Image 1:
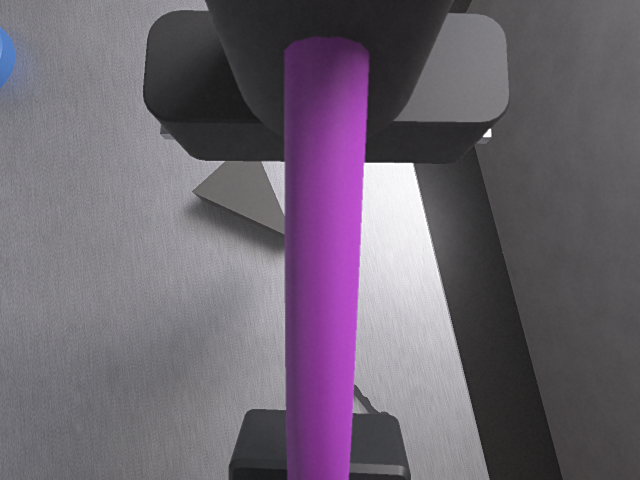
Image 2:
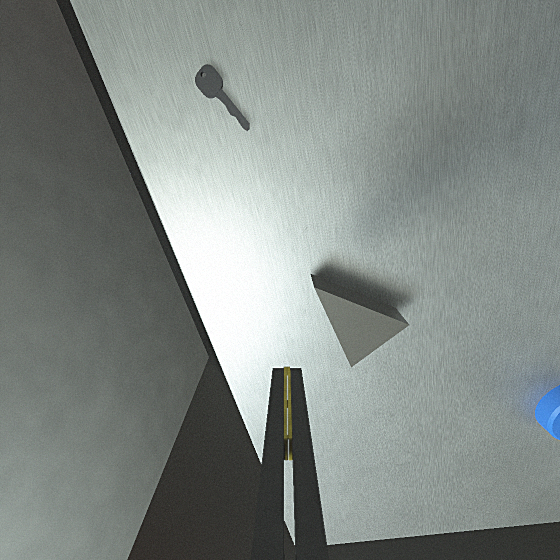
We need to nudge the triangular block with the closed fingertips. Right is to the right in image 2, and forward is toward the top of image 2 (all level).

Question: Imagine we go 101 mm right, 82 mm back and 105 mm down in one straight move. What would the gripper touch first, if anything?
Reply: Nothing
